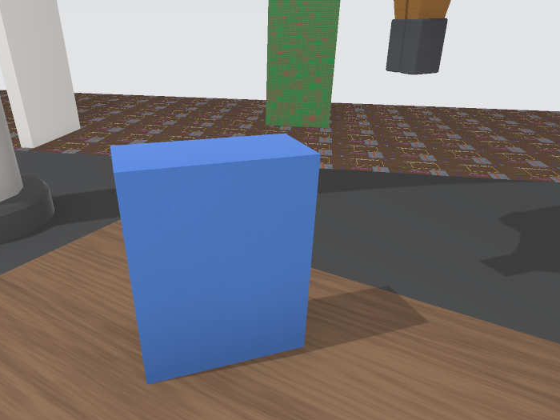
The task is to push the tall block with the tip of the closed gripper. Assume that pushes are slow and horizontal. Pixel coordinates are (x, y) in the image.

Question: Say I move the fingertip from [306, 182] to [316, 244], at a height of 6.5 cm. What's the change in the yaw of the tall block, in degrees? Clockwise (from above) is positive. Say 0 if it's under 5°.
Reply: 20
